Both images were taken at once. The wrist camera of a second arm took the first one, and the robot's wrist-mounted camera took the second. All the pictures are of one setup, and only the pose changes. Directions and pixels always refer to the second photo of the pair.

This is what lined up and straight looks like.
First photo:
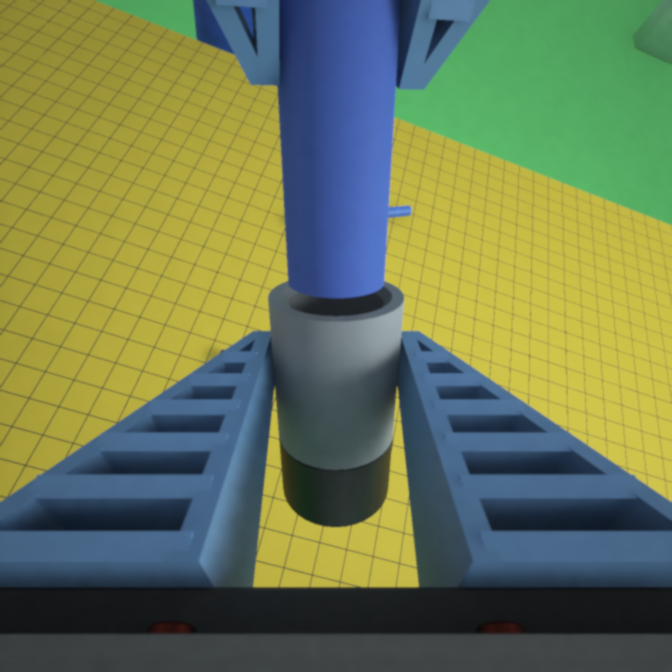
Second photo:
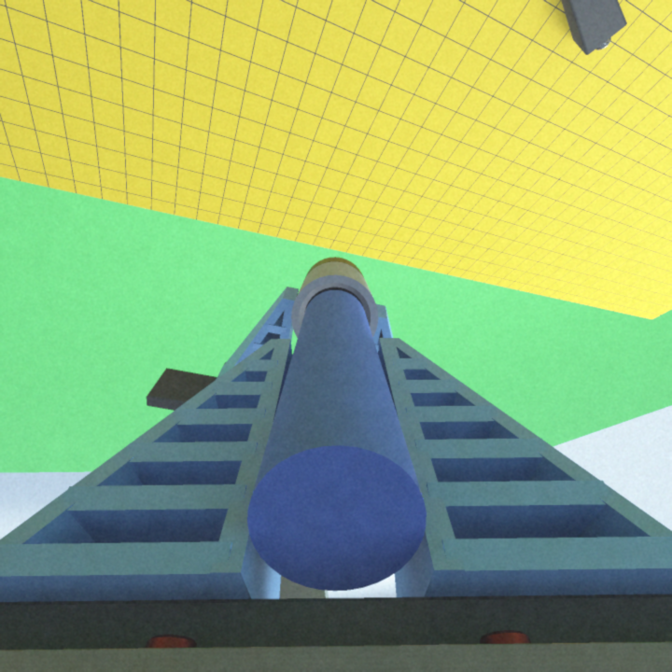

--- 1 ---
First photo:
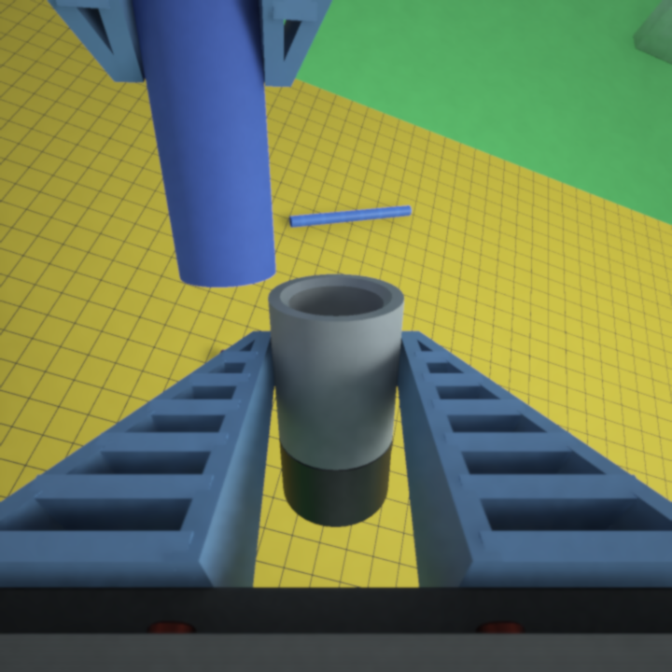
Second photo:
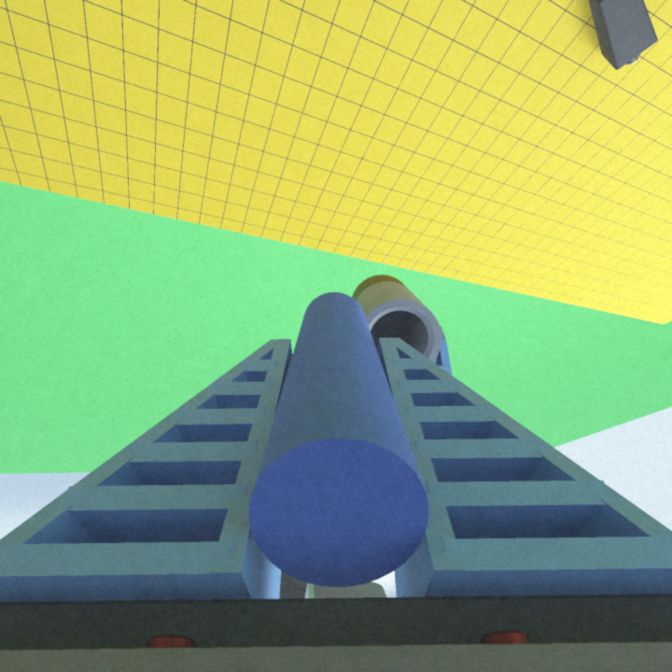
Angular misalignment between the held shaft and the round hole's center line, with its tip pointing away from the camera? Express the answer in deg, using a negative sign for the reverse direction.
1
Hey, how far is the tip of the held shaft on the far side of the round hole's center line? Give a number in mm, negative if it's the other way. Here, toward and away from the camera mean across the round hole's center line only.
-13.6

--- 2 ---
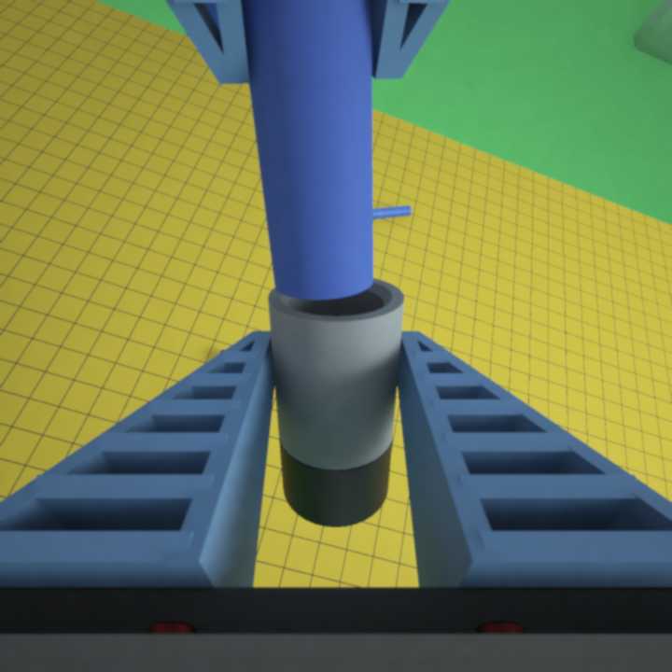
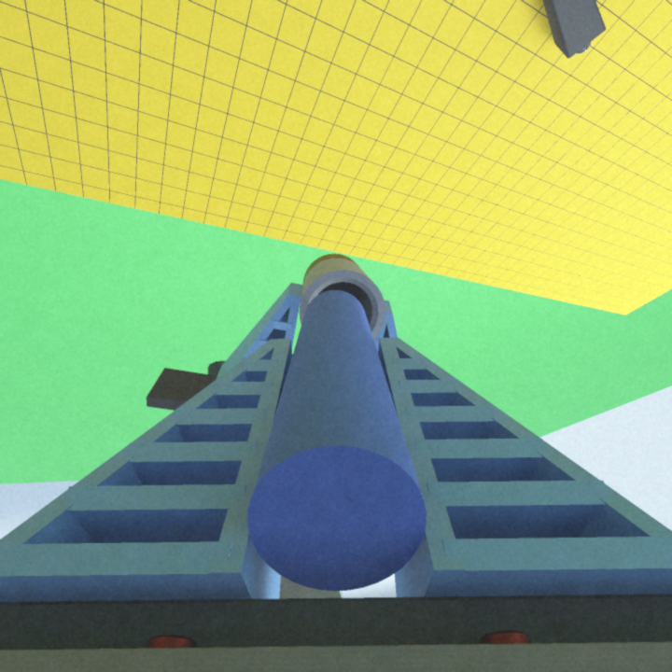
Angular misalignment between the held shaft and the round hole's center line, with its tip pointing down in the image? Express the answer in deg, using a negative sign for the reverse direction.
0
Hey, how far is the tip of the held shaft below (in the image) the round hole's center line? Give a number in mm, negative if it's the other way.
1.5

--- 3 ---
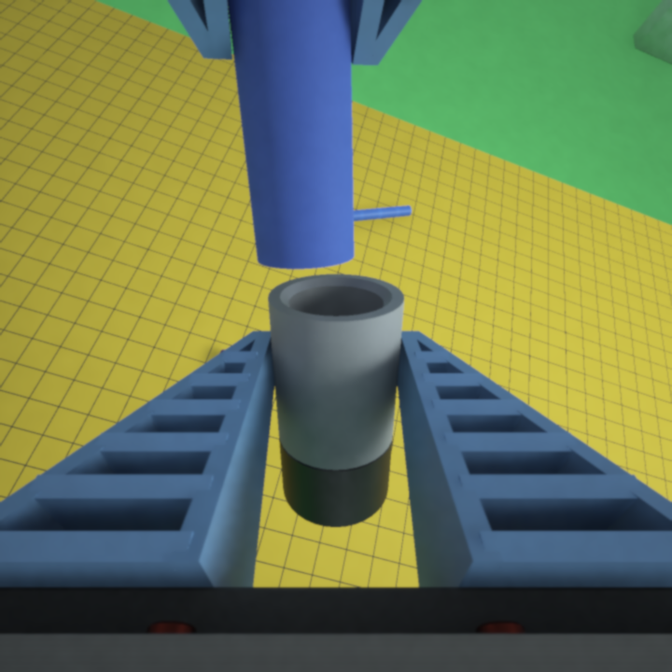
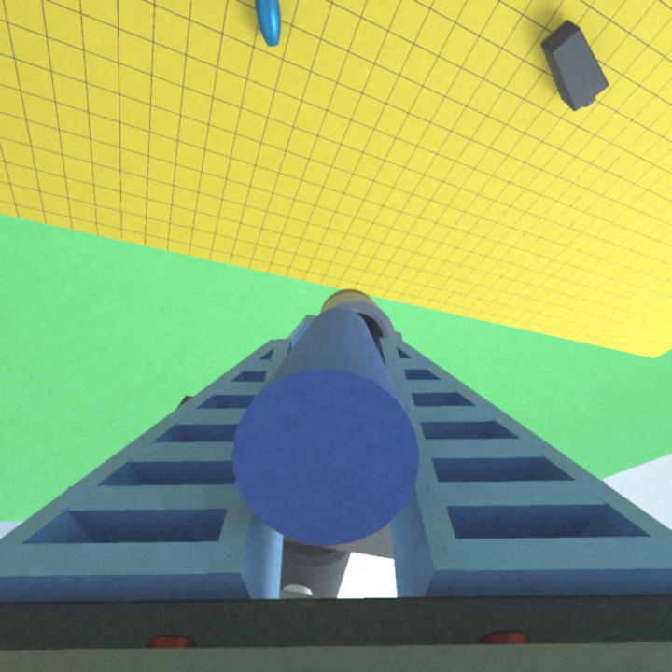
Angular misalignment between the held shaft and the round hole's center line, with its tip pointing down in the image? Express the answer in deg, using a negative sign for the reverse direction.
3
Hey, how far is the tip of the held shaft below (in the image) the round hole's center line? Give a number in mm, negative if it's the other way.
-3.1
